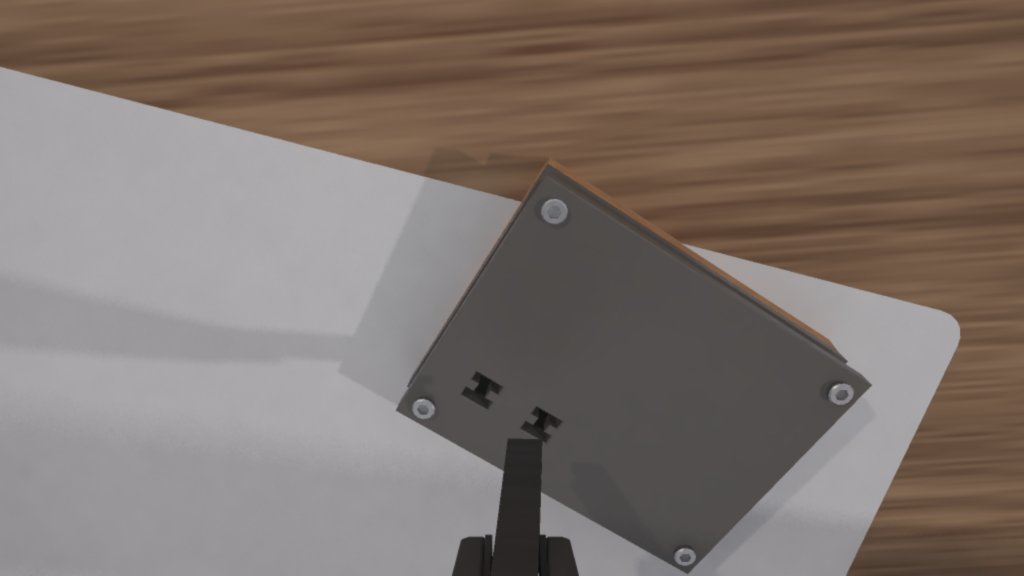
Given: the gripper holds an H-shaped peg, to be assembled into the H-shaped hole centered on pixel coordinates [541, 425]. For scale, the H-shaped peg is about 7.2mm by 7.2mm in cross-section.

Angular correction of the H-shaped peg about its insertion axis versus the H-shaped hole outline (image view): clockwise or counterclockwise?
clockwise

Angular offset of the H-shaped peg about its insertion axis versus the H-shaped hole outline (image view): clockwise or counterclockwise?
counterclockwise

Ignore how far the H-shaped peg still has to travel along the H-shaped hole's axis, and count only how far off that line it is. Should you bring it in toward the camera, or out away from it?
Out away from it

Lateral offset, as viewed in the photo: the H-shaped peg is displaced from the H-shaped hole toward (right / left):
Left

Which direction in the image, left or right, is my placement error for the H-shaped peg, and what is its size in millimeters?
Left, 3 mm
